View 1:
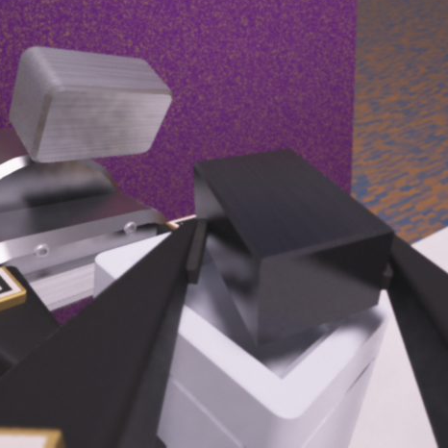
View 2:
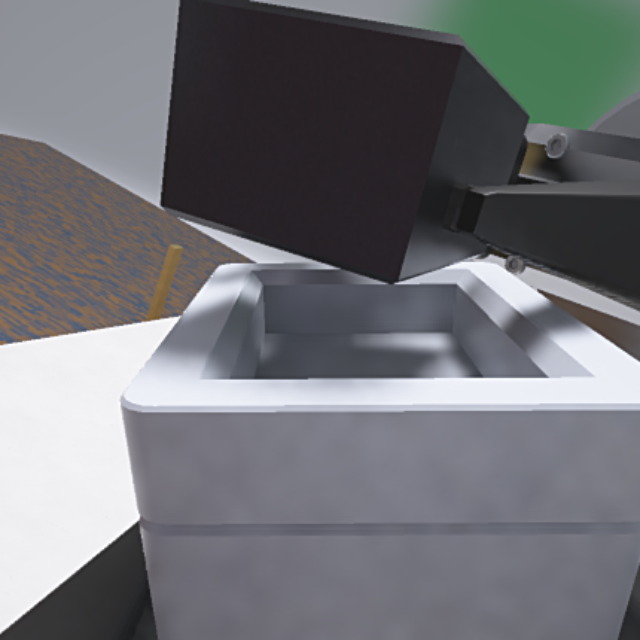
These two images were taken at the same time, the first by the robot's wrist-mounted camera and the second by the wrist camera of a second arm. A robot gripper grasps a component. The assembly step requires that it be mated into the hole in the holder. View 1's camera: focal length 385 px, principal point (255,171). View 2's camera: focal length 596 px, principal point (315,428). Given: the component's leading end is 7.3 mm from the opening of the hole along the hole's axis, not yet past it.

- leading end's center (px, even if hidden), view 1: (275,263)
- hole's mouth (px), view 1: (243,281)
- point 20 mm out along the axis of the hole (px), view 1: (257,207)
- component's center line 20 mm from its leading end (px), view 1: (279,189)
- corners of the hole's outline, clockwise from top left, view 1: (137,260), (223,230), (353,303), (279,367)
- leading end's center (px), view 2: (349,239)
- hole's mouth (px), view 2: (372,307)
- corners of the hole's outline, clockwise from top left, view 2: (262,272), (458,271), (565,369), (223,371)
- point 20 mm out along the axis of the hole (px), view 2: (379,128)
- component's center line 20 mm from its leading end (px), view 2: (390,62)
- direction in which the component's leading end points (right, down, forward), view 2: [-0.21, 0.88, 0.43]
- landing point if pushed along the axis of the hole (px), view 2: (347,296)
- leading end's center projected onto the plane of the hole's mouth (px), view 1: (269,289)
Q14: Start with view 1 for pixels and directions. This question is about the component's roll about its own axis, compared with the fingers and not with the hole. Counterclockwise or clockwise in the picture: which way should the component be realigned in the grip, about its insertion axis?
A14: clockwise
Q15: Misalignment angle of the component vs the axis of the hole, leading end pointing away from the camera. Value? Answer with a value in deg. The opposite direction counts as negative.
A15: +11
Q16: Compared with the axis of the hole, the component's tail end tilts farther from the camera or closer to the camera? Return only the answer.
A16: closer
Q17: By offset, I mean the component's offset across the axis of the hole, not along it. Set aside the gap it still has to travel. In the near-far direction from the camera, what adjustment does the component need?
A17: Move it farther from the camera.
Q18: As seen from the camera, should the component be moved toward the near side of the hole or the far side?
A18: far
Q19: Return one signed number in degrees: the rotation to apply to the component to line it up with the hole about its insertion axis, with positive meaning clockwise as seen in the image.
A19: -26
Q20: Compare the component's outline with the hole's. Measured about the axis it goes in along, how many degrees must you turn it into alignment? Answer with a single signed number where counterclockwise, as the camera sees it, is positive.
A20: +26 degrees
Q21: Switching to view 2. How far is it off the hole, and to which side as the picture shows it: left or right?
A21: 3.2 mm to the left
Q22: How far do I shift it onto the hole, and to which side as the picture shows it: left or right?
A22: 3.2 mm to the right
